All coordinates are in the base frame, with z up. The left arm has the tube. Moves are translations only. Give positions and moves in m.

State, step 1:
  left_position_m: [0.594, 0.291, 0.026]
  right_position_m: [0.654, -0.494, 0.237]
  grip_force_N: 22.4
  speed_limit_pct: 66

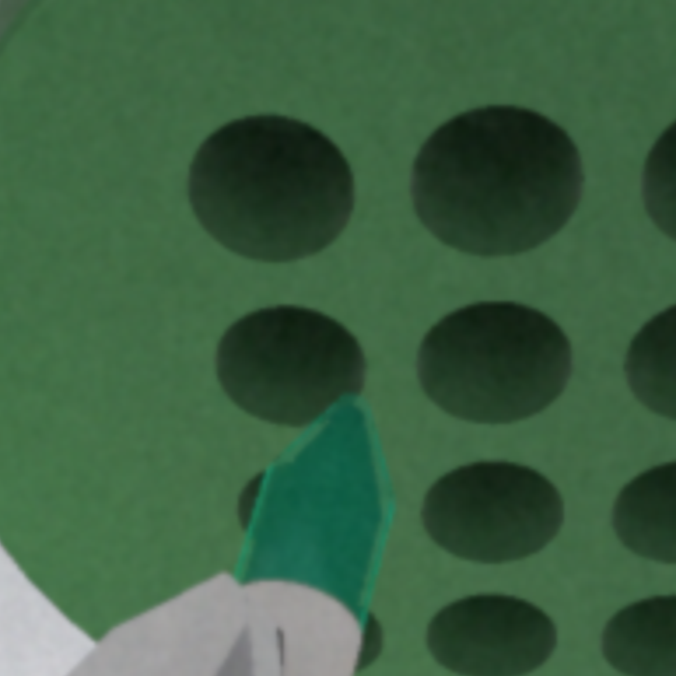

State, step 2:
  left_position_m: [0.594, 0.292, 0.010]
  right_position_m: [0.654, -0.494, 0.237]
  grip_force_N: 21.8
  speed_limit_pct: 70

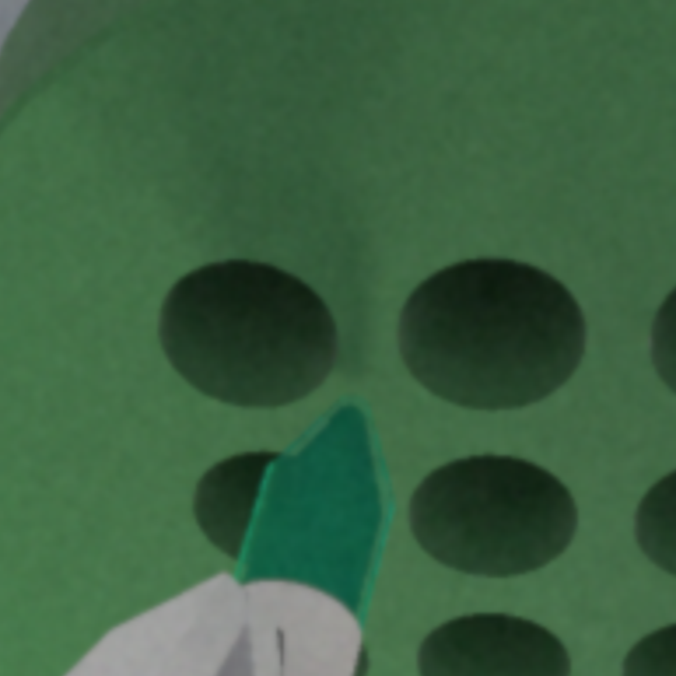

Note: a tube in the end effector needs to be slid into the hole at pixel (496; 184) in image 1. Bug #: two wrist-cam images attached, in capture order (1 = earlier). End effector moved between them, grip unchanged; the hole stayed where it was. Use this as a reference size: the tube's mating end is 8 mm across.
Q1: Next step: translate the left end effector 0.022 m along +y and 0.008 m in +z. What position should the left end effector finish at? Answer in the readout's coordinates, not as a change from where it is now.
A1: [0.594, 0.314, 0.018]
